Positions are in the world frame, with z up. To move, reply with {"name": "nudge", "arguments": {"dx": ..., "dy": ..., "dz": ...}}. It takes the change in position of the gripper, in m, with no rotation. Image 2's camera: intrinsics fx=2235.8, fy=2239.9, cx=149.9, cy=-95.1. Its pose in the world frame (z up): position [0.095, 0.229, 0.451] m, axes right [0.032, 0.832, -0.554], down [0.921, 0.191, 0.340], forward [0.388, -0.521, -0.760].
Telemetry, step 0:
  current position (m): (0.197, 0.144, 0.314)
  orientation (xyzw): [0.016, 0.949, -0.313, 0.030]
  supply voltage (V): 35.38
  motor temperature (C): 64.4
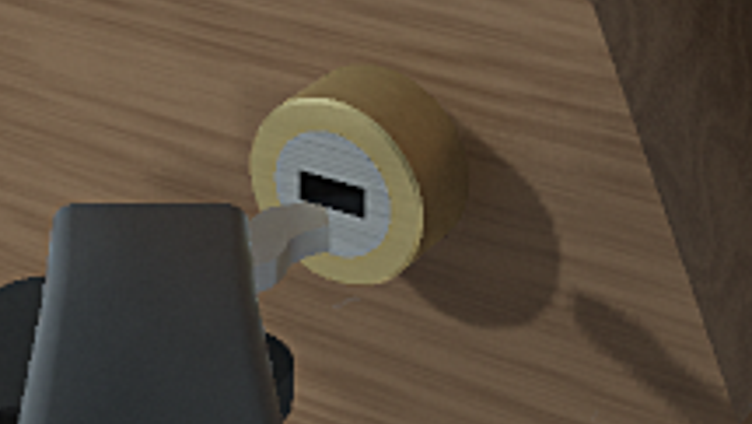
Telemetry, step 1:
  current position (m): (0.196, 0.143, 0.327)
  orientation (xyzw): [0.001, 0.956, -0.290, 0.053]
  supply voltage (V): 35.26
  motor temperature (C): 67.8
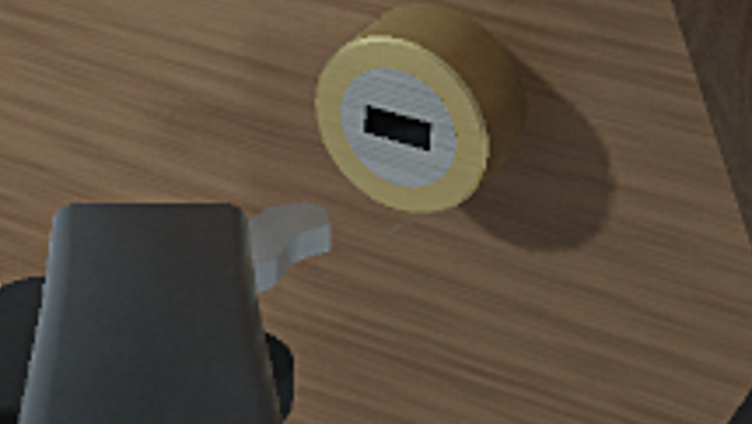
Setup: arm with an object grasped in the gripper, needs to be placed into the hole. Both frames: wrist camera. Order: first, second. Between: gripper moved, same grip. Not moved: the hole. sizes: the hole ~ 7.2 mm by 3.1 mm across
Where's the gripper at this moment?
(0.196, 0.143, 0.327)
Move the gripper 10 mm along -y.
{"name": "nudge", "arguments": {"dx": 0.000, "dy": -0.010, "dz": 0.000}}
